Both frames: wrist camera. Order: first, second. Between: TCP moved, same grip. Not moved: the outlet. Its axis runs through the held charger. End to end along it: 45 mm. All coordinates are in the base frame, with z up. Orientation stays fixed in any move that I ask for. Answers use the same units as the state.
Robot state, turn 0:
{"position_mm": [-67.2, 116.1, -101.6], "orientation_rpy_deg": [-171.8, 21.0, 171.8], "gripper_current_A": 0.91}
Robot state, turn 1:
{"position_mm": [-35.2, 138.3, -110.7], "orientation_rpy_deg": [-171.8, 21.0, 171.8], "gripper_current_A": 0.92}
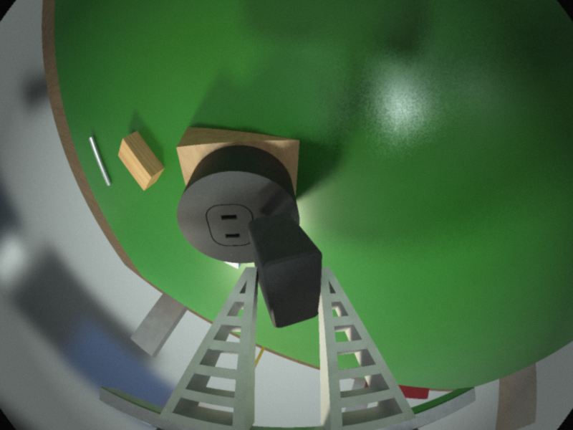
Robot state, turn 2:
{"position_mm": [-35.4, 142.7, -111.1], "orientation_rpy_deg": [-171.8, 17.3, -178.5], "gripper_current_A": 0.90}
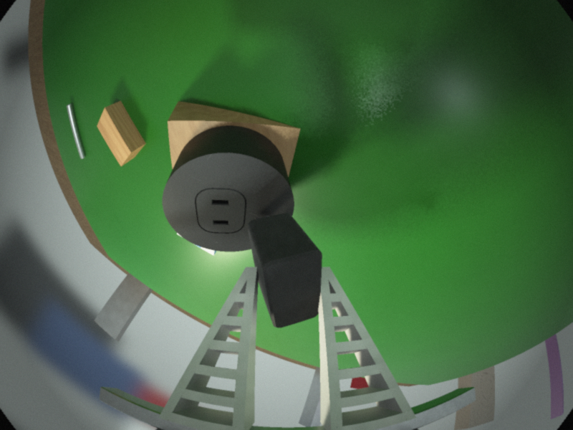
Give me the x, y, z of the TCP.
[-35.4, 142.7, -111.1]

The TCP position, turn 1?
[-35.2, 138.3, -110.7]
